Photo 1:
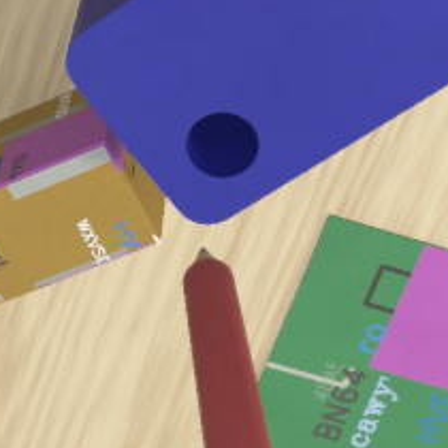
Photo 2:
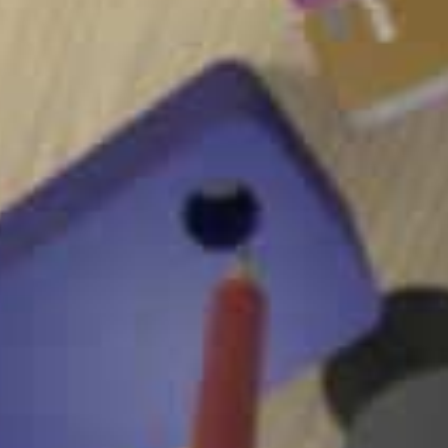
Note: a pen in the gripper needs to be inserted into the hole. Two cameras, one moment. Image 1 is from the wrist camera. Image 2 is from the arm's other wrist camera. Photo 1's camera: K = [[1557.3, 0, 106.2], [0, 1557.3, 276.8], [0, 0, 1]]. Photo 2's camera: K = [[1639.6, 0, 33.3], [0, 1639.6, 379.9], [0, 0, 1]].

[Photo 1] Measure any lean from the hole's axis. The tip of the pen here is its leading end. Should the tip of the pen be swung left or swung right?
It should be swung right.

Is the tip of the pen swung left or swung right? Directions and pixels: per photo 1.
It's swung left.

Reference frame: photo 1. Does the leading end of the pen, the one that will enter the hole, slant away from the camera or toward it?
away

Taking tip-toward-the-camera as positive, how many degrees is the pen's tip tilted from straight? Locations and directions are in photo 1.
-11 degrees

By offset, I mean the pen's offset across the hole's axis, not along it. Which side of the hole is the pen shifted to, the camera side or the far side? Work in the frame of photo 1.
The far side, 3 mm.

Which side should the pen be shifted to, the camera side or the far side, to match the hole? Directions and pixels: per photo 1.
The camera side, 3 mm.
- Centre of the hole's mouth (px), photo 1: [222, 145]
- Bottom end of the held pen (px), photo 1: [202, 249]
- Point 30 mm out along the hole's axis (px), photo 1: [218, 241]
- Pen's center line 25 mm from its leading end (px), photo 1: [214, 314]
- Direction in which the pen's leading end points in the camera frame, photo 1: [0.00, -0.35, 0.94]
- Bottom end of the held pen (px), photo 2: [245, 251]
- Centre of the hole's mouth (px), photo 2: [221, 214]
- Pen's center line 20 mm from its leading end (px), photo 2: [236, 330]
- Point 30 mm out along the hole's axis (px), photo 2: [227, 279]
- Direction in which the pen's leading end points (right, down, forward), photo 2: [0.16, -0.54, 0.83]
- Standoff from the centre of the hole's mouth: 27 mm
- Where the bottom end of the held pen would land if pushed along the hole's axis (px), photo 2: [237, 195]
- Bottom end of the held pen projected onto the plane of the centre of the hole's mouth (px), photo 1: [207, 162]
